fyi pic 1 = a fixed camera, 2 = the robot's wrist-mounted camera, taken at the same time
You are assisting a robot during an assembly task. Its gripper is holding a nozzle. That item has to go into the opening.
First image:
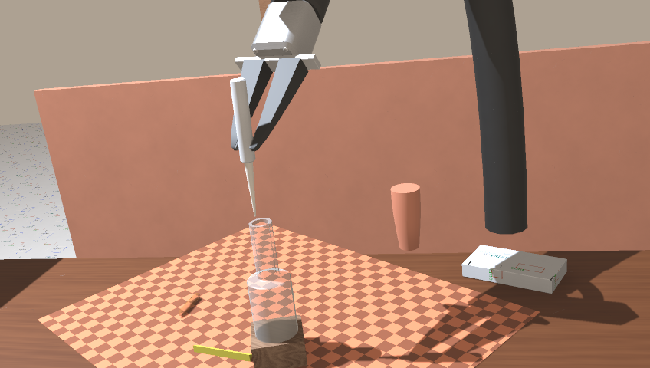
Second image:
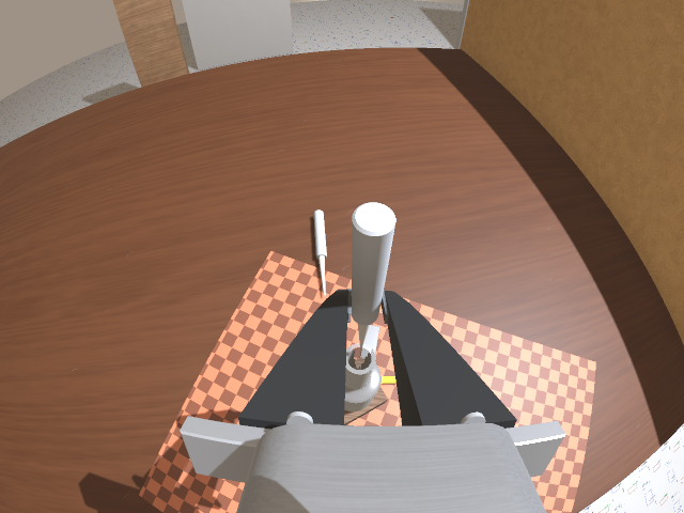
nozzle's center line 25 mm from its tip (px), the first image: (252, 191)
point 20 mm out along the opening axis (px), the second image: (361, 349)
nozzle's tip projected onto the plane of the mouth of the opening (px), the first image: (256, 224)
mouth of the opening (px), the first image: (260, 222)
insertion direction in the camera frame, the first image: [0.11, 0.94, 0.32]
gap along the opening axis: 8.9 mm

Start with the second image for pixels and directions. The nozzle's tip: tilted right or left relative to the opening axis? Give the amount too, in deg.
2° right

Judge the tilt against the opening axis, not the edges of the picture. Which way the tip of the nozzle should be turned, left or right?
It should be turned to the left.

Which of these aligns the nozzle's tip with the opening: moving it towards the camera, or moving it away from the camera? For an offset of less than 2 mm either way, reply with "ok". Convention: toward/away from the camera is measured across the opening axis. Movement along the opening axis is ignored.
towards

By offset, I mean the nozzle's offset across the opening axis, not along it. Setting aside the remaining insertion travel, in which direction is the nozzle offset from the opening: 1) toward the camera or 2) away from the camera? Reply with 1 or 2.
2
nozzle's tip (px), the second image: (361, 346)
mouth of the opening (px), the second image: (359, 358)
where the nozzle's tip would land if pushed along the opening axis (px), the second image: (360, 350)
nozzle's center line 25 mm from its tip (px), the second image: (362, 333)
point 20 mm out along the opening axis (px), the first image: (257, 202)
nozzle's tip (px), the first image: (255, 216)
